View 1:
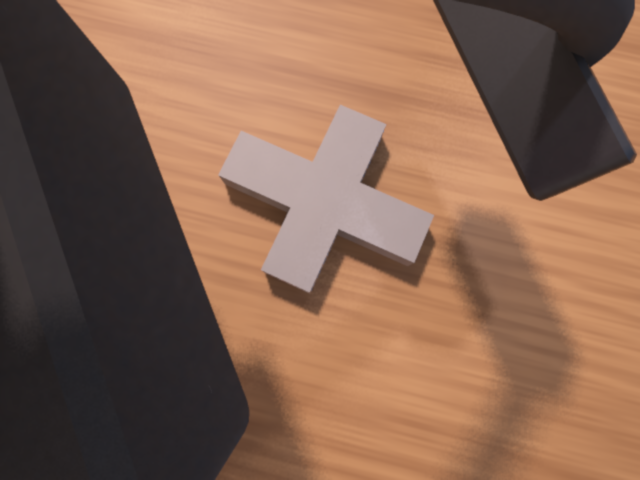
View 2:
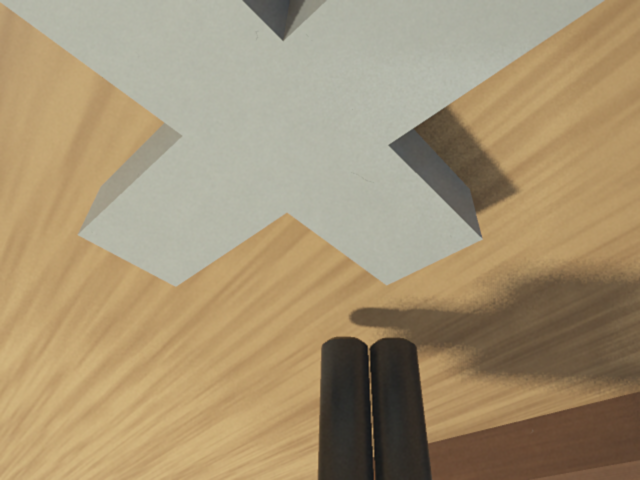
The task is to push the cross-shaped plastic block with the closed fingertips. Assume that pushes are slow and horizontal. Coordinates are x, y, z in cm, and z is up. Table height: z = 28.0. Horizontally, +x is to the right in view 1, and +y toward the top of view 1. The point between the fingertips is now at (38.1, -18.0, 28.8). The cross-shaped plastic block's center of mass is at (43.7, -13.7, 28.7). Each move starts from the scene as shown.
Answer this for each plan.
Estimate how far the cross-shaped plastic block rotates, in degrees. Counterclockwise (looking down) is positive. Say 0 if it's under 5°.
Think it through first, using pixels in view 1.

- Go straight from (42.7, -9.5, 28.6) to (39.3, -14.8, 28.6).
Center of mass: (325, 199)
Path: (302, 106) to (221, 224)
Looking along the push, its line passes 3.1 cm right of the center of mass.
Pushing on the right turns it counterclockwise.
Answer: 48

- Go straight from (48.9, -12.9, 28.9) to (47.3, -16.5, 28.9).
Center of mass: (325, 199)
Path: (447, 179) to (411, 263)
Looking along the push, its line passes 4.4 cm left of the center of mass.
Pushing on the left turns it clockwise.
Answer: -22

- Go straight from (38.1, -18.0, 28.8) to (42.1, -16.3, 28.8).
Center of mass: (325, 199)
Path: (187, 298) to (285, 257)
Looking along the push, its line passes 1.7 cm right of the center of mass.
Pushing on the right turns it counterclockwise.
Answer: 9

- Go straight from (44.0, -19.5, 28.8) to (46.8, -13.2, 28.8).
Center of mass: (325, 199)
Path: (332, 337) to (398, 187)
Looking along the push, its line passes 2.6 cm right of the center of mass.
Pushing on the right turns it counterclockwise.
Answer: 41

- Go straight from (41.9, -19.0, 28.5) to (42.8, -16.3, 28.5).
Center of mass: (325, 199)
Path: (279, 326) to (304, 258)
The line of the push goes through the center of mass.
That leaves almost no lever to turn it.
Answer: 0

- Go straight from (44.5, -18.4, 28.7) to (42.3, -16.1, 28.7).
Center of mass: (325, 199)
Path: (345, 311) to (291, 254)
Looking along the push, its line passes 2.7 cm left of the center of mass.
Pushing on the left turns it clockwise.
Answer: -26

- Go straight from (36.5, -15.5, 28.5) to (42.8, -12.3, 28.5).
Center of mass: (325, 199)
Path: (154, 241) to (304, 168)
Looking along the push, its line passes 1.7 cm left of the center of mass.
Pushing on the left turns it clockwise.
Answer: -31

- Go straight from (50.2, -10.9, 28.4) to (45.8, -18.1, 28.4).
Center of mass: (325, 199)
Path: (471, 139) to (374, 303)
Looking along the push, its line passes 4.1 cm left of the center of mass.
Pushing on the left turns it clockwise.
Answer: -43
